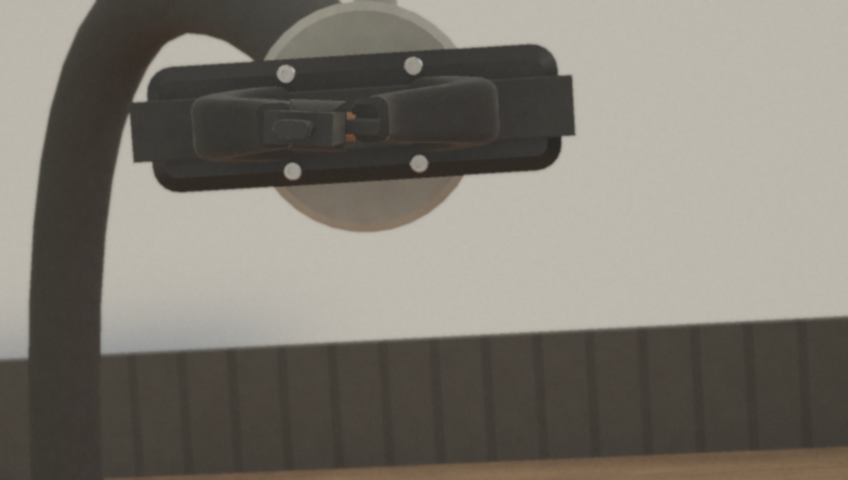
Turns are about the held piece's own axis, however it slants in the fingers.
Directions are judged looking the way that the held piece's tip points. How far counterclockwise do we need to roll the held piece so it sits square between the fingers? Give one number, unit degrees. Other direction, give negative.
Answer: -6
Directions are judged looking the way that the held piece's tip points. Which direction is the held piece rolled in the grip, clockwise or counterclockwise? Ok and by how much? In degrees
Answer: 6° counterclockwise
